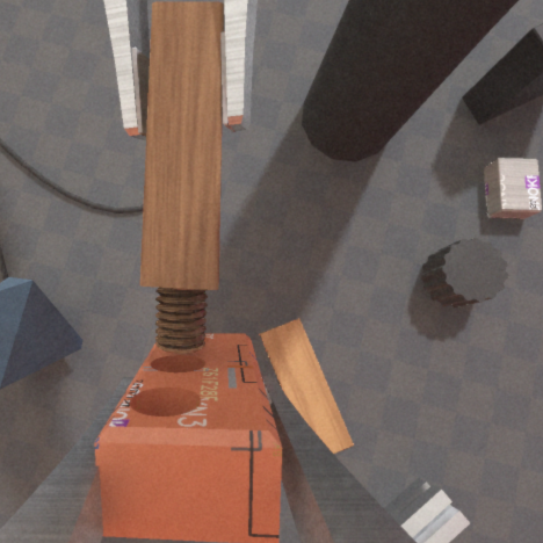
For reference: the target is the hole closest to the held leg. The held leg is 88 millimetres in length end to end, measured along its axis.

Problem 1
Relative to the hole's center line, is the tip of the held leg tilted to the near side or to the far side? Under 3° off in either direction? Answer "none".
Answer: Far side
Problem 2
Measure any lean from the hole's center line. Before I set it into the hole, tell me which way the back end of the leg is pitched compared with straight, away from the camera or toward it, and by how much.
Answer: Toward the camera by 5°
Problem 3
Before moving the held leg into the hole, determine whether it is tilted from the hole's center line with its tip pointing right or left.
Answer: Left
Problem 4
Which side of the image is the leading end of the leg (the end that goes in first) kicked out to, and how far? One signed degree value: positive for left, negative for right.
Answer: 2°
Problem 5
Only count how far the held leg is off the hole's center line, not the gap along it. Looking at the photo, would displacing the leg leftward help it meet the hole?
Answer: Yes
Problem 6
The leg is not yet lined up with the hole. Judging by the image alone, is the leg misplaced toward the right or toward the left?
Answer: Toward the right
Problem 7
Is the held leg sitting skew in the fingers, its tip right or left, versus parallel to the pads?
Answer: Left
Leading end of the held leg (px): (180, 345)
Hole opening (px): (178, 363)
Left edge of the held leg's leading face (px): (157, 344)
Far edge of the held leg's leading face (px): (180, 337)
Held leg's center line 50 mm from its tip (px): (185, 176)
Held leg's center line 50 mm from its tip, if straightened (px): (177, 178)
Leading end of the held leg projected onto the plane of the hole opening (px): (180, 360)
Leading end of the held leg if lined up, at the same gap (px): (177, 347)
